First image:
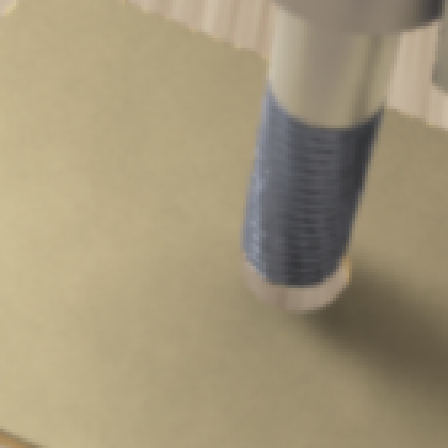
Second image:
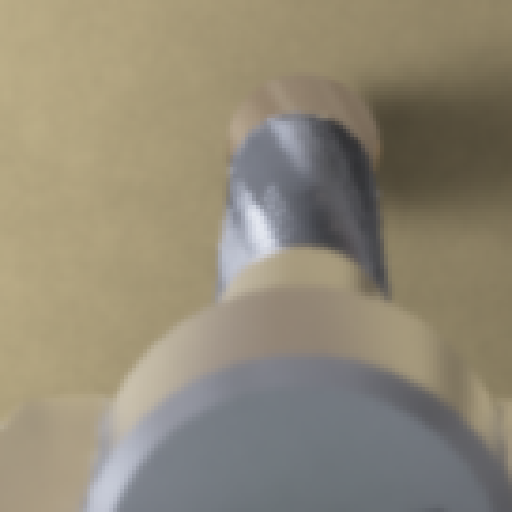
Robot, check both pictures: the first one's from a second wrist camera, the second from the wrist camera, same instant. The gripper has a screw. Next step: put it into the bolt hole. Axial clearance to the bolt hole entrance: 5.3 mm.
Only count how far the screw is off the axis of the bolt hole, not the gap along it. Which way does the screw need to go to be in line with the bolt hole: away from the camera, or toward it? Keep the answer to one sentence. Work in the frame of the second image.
It needs to go toward the camera.
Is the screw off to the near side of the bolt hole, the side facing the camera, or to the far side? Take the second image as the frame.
far
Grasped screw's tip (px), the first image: (293, 245)
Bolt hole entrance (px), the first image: (294, 262)
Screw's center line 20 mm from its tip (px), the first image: (313, 148)
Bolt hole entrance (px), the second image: (303, 148)
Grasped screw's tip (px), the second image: (302, 181)
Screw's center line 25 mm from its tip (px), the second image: (302, 290)
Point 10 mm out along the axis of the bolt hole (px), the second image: (303, 185)
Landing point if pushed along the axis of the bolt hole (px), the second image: (302, 161)
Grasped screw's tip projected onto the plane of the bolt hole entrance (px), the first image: (288, 268)
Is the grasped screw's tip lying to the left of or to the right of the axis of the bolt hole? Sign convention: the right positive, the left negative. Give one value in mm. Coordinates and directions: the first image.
-0.6
